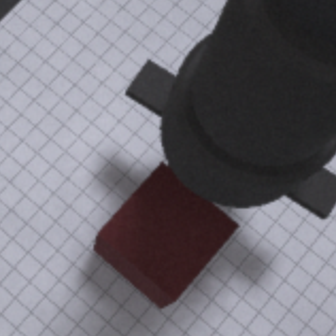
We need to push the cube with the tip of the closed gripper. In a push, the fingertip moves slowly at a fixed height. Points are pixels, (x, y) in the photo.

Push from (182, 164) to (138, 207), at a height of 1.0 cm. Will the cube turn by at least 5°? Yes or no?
Yes
